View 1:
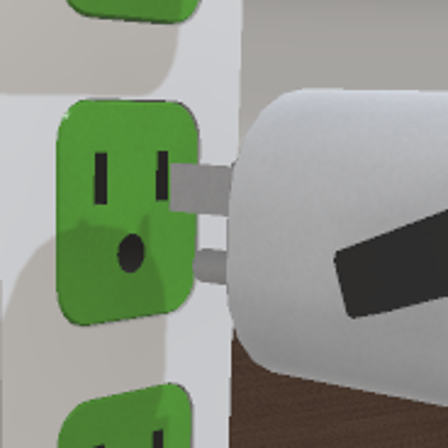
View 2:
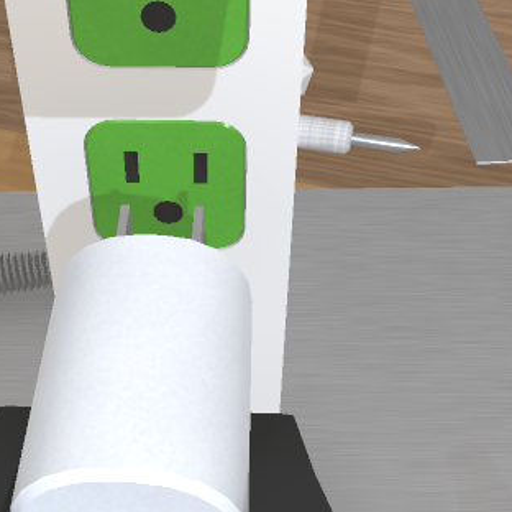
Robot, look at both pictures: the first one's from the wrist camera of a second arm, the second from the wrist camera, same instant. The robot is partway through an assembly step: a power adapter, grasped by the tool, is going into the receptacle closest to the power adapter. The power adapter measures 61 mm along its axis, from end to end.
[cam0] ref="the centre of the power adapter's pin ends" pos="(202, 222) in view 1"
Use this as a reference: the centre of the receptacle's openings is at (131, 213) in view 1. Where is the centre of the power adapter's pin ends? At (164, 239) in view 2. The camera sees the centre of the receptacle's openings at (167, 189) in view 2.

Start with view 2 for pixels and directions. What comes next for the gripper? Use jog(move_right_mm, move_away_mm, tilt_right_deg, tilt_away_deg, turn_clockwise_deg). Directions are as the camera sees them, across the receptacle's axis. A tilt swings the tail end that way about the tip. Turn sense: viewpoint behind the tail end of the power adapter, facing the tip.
jog(-0.4, -0.3, 0, 0, 0)
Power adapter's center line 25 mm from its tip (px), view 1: (350, 238)
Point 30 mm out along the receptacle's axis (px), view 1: (297, 230)
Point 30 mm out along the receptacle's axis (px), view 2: (154, 307)
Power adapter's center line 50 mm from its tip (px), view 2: (137, 481)
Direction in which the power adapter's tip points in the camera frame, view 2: [0.05, -0.70, 0.71]
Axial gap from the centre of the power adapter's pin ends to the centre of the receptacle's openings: 13.3 mm
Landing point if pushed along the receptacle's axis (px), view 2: (169, 190)
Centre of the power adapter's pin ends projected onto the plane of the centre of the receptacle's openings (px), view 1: (133, 215)
